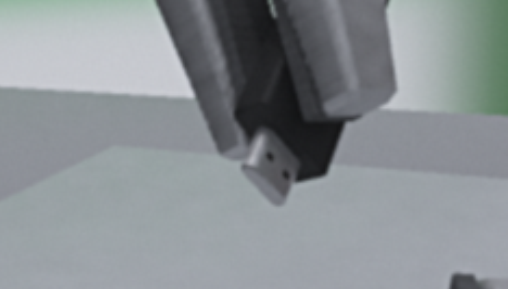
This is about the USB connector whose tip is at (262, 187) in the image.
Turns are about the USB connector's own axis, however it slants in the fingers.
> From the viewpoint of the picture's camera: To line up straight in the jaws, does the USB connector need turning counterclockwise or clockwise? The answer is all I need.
counterclockwise
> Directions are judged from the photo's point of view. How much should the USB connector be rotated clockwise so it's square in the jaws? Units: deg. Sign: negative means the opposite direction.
-8
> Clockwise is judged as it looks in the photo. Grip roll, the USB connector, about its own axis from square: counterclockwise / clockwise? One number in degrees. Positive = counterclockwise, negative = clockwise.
-8
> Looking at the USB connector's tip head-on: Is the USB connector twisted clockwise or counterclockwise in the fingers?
clockwise
